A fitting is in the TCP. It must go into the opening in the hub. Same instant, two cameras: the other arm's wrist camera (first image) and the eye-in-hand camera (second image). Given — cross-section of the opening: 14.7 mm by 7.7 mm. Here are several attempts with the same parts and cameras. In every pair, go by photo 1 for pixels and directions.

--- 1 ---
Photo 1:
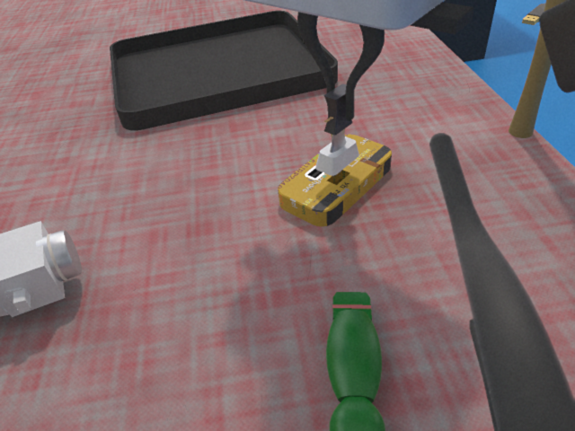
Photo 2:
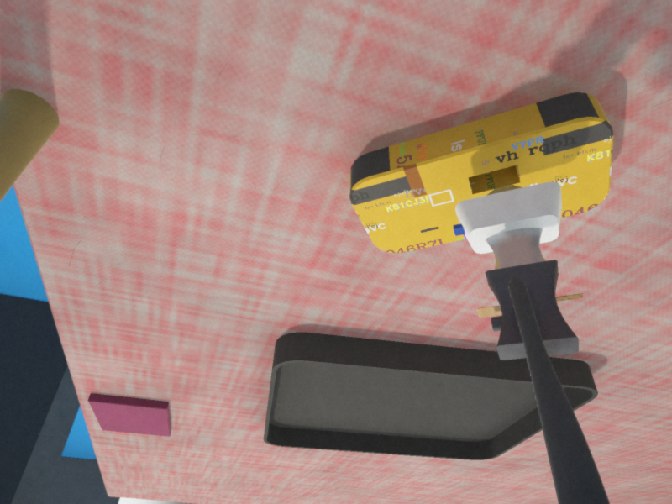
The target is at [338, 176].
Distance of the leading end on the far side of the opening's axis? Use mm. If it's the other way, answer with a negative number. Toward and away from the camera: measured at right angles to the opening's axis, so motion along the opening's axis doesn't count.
-2
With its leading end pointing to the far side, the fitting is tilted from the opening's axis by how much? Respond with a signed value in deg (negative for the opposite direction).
-2
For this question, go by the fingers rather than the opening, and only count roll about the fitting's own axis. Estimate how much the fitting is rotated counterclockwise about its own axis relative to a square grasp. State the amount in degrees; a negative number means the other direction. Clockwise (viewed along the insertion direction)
0
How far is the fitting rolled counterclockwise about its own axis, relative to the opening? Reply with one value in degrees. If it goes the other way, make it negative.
0
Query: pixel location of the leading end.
[337, 171]

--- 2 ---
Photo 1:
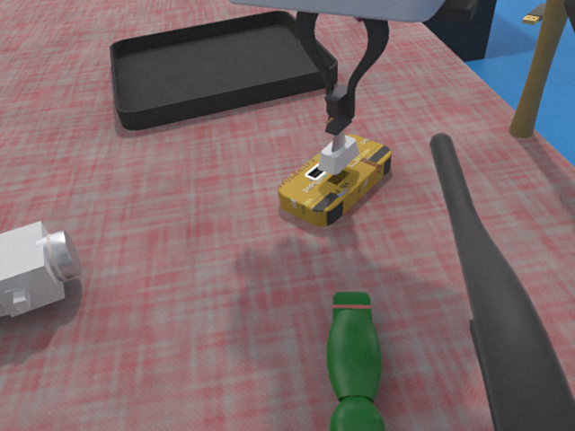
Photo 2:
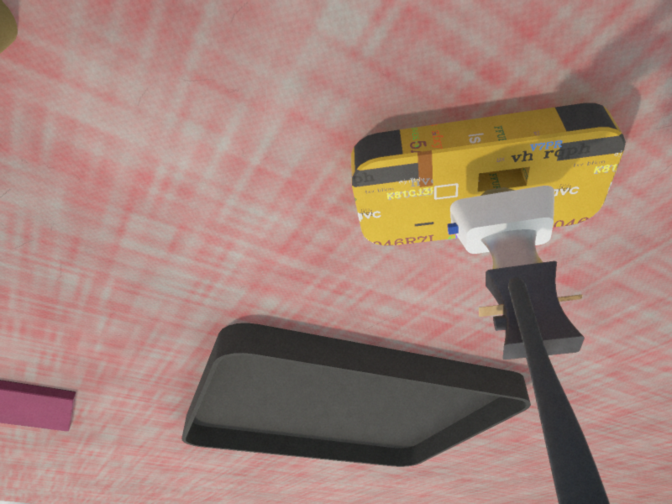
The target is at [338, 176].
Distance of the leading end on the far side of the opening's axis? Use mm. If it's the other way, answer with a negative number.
3
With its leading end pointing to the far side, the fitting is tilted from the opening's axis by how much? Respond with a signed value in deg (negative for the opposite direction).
0
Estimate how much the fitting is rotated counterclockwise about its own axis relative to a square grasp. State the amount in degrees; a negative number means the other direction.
-9
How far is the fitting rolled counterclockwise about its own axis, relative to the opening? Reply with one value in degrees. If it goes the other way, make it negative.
3
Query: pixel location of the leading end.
[338, 170]

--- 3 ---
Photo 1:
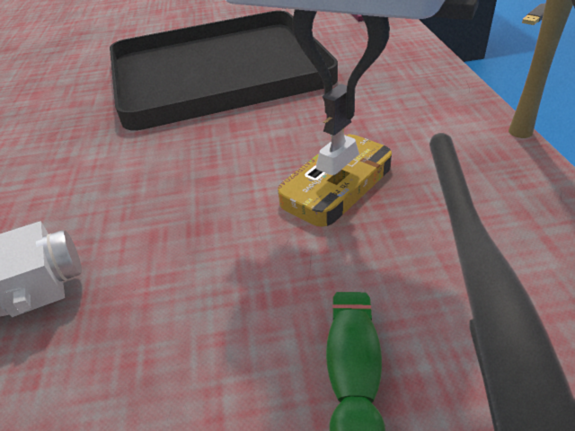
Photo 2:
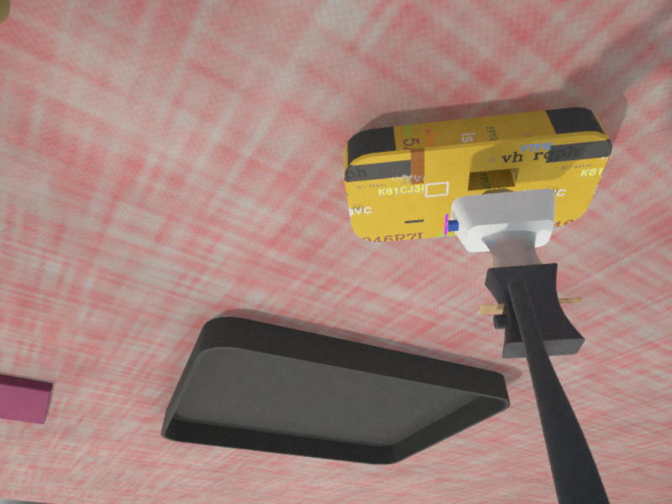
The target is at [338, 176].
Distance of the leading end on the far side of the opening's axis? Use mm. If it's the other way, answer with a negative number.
0
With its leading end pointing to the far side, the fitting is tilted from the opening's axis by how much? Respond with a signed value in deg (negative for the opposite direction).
0
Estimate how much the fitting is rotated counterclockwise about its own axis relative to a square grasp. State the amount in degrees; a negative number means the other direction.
-15
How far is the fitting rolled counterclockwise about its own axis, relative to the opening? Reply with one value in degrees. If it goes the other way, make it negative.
0
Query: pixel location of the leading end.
[337, 170]

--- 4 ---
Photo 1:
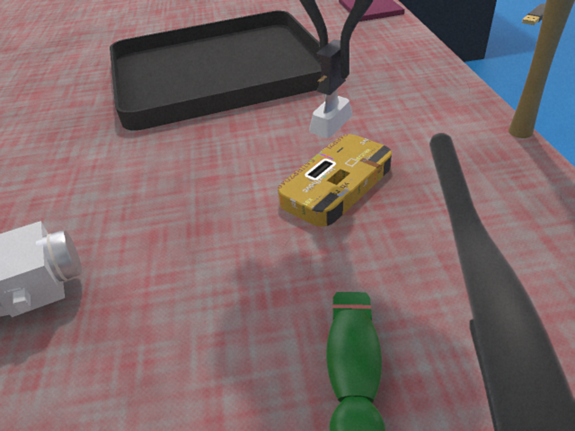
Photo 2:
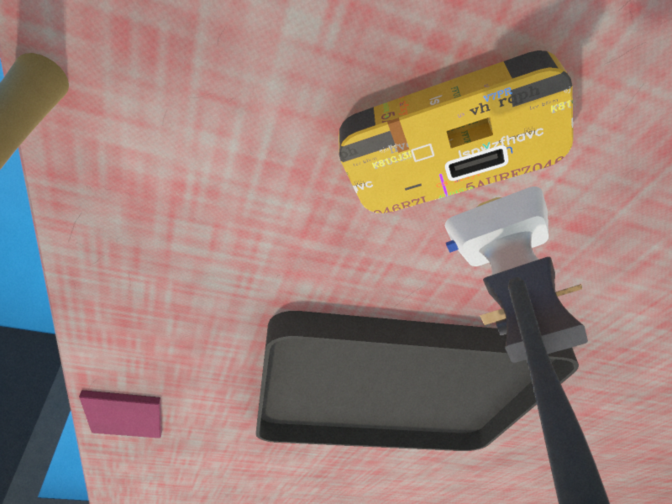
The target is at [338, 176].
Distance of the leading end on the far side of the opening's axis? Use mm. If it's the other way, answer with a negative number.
4
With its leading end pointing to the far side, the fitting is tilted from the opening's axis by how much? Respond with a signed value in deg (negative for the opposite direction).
4
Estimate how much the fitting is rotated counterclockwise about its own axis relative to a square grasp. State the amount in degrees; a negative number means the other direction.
5
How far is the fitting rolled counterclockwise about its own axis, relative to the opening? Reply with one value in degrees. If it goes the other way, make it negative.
6
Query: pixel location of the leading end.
[330, 133]
